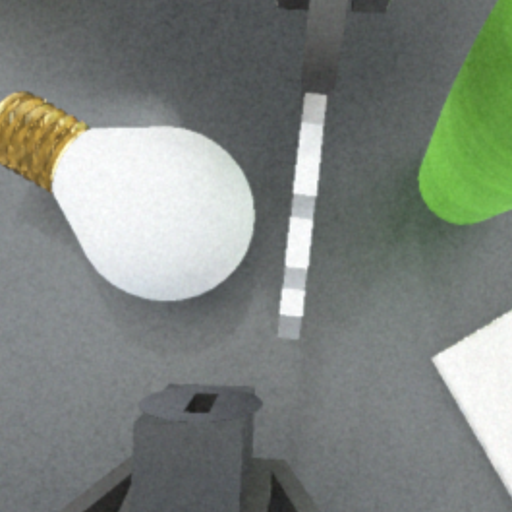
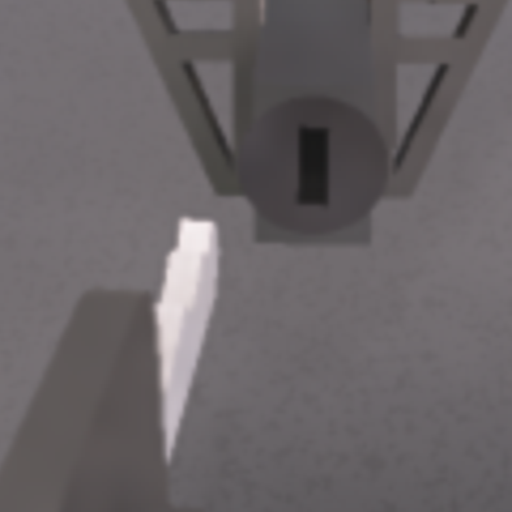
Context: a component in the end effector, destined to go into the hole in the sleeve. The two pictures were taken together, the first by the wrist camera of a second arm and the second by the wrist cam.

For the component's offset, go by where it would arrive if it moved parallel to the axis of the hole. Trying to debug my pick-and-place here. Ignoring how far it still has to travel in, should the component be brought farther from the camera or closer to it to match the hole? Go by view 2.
Closer

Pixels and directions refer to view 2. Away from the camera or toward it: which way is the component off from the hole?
away

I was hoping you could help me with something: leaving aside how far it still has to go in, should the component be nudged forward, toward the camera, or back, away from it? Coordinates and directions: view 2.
forward

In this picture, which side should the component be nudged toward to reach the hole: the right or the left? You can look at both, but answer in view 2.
It should be nudged toward the right.

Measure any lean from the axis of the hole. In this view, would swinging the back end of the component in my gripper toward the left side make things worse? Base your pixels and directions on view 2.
Yes

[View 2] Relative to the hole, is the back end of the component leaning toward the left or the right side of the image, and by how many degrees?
Toward the left side, 4 degrees

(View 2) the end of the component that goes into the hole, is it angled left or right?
right
